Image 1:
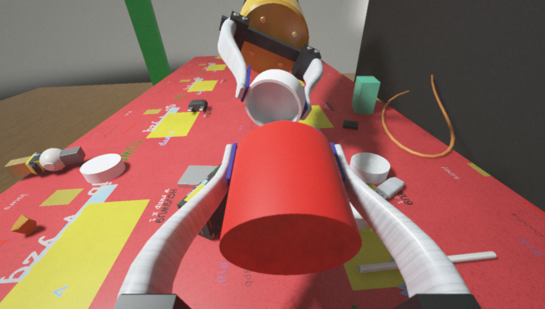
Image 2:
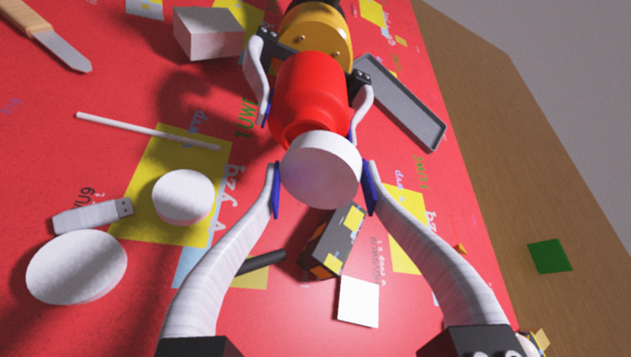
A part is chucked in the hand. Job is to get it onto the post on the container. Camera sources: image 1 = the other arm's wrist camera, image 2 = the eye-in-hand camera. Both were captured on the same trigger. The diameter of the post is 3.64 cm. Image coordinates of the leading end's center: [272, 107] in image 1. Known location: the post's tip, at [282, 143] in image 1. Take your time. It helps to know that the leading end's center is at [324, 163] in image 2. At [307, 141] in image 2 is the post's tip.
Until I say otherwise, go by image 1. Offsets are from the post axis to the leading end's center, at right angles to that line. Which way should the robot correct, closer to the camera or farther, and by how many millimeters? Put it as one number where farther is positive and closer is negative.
+11.1 mm
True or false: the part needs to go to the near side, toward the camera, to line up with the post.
False
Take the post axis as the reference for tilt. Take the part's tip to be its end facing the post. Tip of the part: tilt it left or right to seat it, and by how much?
Right by 16°
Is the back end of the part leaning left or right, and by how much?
Right, 16°
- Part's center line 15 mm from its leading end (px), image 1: [277, 97]
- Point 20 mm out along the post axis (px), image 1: [281, 125]
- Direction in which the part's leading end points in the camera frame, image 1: [-0.27, 0.66, -0.70]
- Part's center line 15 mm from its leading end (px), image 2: [317, 181]
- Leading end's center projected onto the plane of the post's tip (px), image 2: [324, 132]
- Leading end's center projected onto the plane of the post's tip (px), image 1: [272, 129]
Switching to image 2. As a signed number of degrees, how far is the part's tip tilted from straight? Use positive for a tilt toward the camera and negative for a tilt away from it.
-7°
